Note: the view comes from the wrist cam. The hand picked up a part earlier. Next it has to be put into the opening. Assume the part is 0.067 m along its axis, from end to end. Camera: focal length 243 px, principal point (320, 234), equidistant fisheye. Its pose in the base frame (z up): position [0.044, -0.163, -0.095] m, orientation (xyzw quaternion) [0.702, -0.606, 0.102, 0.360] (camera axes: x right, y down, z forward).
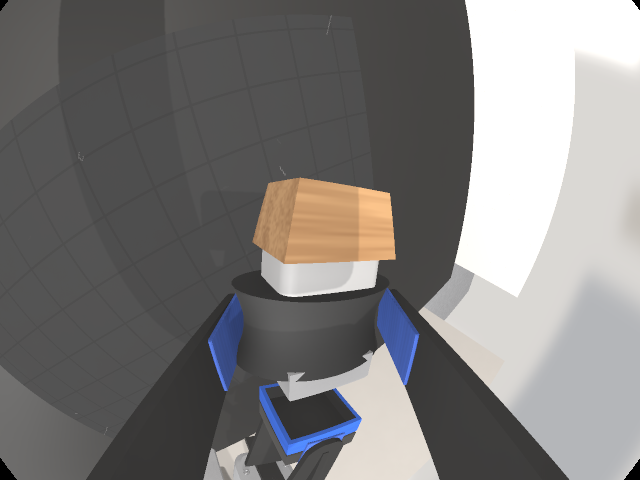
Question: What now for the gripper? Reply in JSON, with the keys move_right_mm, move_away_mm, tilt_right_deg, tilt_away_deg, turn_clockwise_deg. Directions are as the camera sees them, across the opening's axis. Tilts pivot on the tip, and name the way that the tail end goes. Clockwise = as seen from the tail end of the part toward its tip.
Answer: {"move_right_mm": 2.7, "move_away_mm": 4.3, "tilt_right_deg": 3, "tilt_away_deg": -4, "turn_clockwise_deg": 1}
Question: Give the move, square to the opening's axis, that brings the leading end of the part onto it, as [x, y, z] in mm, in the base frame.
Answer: [-0.2, -4.9, -1.3]
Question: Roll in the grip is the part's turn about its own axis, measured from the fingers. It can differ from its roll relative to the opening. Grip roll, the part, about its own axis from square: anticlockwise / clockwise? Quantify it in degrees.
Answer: anticlockwise, 27°
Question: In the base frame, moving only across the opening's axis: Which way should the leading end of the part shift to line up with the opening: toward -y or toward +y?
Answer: -y
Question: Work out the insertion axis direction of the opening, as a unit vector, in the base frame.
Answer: [-0.99, 0.00, 0.16]
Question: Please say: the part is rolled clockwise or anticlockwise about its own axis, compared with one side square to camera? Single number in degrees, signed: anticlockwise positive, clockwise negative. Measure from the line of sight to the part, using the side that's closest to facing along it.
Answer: 31
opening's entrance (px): (308, 404)
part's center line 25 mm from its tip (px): (315, 310)
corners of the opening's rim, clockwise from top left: (264, 388), (322, 376), (356, 417), (291, 440)
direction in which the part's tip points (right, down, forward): [-0.09, 0.99, 0.11]
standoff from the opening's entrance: 29 mm
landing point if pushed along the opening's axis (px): (301, 410)
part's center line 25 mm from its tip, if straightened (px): (319, 313)
